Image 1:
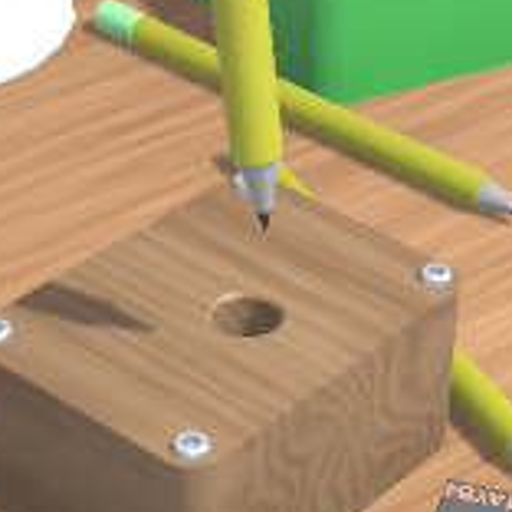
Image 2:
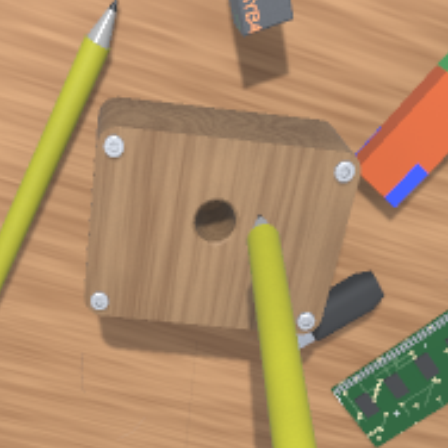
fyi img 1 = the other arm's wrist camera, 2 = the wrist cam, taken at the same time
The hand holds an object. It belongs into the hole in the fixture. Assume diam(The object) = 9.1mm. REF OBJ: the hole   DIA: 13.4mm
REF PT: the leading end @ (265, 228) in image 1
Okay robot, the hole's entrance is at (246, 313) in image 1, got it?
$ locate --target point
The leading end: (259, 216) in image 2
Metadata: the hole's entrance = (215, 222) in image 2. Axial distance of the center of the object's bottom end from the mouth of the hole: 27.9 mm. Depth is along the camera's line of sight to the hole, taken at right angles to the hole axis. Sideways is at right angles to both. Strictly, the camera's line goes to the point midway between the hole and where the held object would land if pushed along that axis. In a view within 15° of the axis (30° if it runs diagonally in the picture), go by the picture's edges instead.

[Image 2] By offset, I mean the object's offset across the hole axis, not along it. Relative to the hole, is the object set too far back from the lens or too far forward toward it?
Too far forward toward the lens, 6.7 mm.
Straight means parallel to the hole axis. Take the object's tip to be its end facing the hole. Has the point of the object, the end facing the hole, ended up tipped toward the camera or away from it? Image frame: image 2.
Toward the camera
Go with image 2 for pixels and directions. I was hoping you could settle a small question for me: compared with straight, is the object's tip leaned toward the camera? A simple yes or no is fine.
Yes
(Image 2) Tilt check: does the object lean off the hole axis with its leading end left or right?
right
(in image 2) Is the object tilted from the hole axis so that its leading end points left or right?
right
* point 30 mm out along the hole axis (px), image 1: (244, 173)
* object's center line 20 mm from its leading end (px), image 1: (252, 116)
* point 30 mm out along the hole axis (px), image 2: (224, 256)
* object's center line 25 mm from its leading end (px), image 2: (266, 260)
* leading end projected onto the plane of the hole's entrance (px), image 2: (248, 186)
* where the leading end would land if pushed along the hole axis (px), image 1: (265, 358)
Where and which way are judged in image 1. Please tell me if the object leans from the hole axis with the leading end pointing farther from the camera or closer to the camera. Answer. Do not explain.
closer
